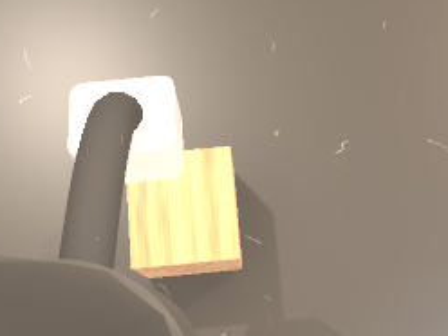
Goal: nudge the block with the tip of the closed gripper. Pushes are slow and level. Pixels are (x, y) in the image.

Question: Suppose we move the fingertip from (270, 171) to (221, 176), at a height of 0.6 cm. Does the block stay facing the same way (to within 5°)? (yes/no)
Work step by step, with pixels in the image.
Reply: In the image, it goes mostly left.
The center of mass is at (187, 215). Projected to the push's height, it's at (191, 222).
The push's line passes above the center of mass.
Pushing left, above the center of mass, turns it counterclockwise.
Answer: no
